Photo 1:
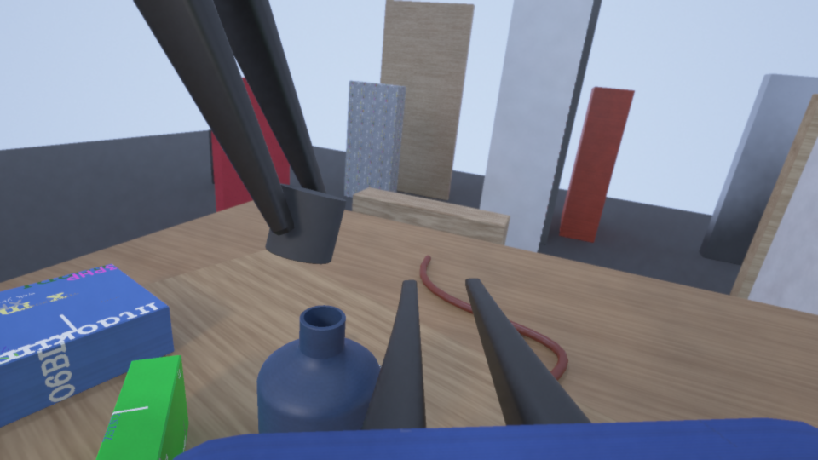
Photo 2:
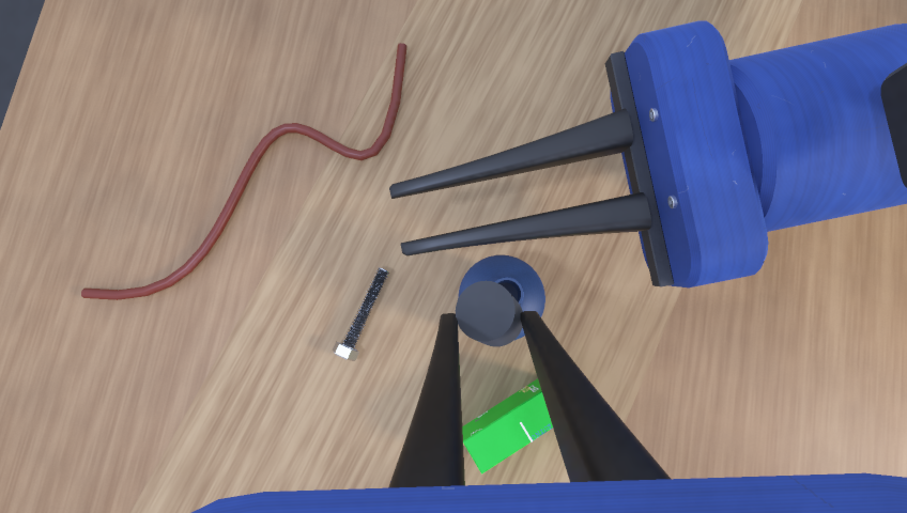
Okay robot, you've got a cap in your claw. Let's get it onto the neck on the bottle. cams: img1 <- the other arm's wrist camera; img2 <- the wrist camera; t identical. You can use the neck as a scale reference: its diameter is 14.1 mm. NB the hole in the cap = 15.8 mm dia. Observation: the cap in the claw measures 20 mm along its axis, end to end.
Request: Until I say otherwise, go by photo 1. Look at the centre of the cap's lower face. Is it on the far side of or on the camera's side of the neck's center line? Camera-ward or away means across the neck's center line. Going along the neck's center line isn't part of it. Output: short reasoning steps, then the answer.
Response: Leading end at (298, 254), neck at (322, 316)
Gap along the axis ≈ 16.6 mm
Pushed straight on, it lands at (298, 301)
Its miss has a component of 16.0 px away from the camera
Scale that way ≈ 1.66 px/mm
Offset = 16.0 / 1.66 = 9.6 mm
Answer: Far side

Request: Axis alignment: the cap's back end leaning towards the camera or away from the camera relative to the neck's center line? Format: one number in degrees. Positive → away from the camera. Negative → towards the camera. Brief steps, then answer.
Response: If it were straight, the cap would be seen about 66° from end-on
It's seen about 78° from end-on
Its back end leans 78 - 66 = 12° away from the camera, so its leading end points towards the camera
Answer: 12

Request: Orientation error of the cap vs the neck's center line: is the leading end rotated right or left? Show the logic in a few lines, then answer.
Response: Leading end at (298, 254)
20 mm back along its center line: (314, 192)
If it were straight, that would be at (299, 192)
The difference has a component of 14.6 px right
At about 3.41 px/mm, that's 14.6 / 3.41 = 4.3 mm
Its back end leans asin(4.3 / 20) = 12° that way, so its leading end points left
Answer: Left
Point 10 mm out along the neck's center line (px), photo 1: (323, 287)
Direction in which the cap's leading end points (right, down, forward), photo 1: [-0.26, 0.96, 0.09]
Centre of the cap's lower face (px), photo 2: (496, 319)
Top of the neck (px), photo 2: (506, 293)
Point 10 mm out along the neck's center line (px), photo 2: (509, 291)
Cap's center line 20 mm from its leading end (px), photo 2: (484, 310)
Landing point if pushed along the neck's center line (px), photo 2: (493, 320)
